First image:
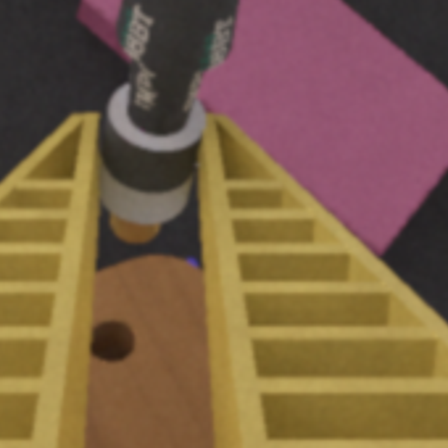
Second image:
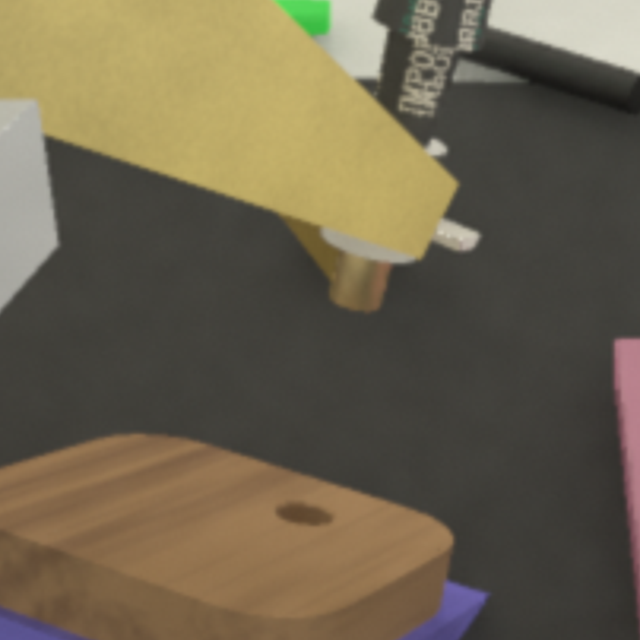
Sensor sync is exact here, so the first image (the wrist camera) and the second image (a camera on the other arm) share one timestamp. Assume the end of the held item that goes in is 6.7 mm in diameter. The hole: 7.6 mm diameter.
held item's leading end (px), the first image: (134, 224)
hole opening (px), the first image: (111, 340)
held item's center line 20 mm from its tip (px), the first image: (155, 125)
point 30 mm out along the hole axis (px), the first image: (106, 218)
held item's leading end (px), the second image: (353, 301)
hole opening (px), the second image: (305, 513)
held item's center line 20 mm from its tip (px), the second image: (394, 153)
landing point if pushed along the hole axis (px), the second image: (315, 524)
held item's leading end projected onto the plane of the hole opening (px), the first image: (136, 345)

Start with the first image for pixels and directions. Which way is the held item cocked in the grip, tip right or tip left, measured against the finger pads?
left

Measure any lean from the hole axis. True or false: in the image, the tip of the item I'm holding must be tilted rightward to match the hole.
True

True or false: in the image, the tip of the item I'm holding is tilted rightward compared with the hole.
False

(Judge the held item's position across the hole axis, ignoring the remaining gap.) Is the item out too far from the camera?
No

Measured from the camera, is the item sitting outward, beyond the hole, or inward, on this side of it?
Inward

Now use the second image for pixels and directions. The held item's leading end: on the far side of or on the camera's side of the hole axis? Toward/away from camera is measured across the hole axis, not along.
camera's side

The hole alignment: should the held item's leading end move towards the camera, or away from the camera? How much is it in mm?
3.6 mm away
